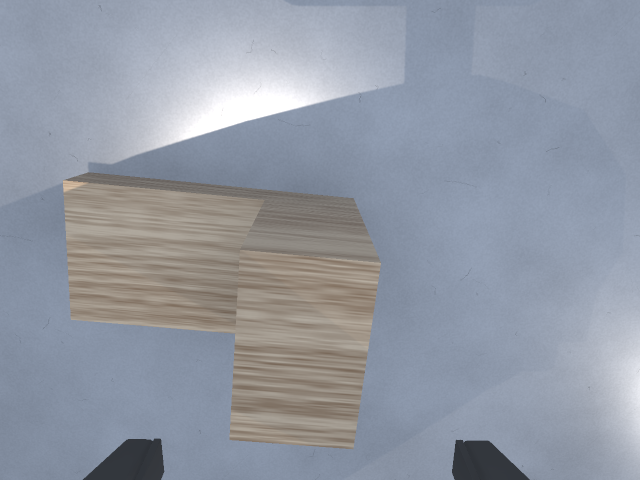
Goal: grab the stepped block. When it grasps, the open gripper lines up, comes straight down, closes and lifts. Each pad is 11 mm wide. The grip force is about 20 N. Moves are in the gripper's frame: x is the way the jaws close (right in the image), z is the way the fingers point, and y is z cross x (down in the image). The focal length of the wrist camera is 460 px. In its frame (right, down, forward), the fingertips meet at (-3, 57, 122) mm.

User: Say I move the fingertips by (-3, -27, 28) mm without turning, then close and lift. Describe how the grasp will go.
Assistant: It's held firmly, and lifts cleanly.

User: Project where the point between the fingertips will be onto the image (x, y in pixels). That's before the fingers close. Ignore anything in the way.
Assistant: (300, 314)

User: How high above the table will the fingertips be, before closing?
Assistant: 26 mm
